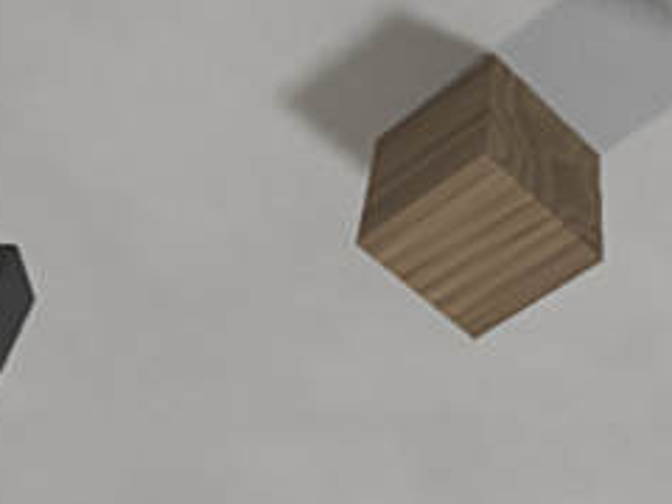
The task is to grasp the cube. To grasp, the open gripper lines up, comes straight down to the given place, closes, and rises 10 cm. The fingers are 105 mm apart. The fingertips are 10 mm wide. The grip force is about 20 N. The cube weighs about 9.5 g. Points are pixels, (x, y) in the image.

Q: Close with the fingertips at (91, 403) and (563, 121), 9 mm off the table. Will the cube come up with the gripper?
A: Yes.
